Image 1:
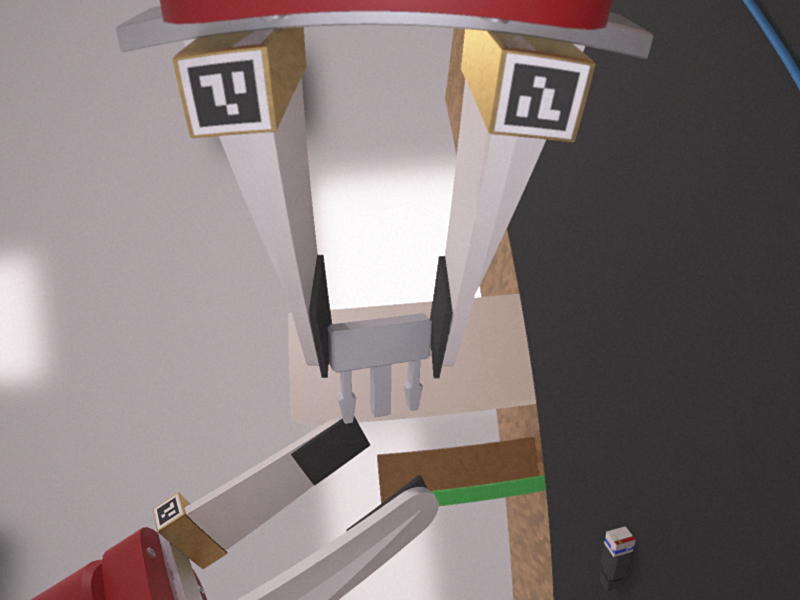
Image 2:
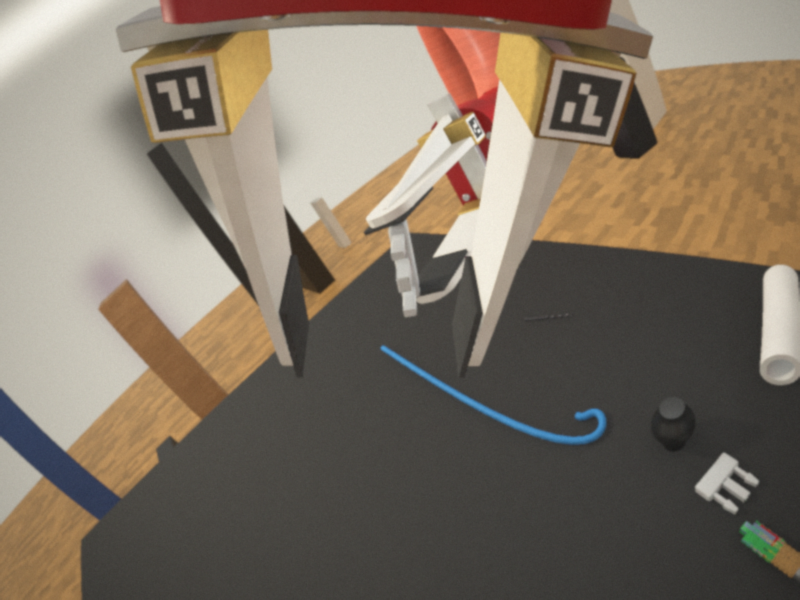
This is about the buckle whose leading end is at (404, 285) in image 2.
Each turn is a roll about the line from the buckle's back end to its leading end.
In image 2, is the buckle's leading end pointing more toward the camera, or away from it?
Toward
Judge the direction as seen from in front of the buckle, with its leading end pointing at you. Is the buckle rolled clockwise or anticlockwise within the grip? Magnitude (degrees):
18 degrees clockwise
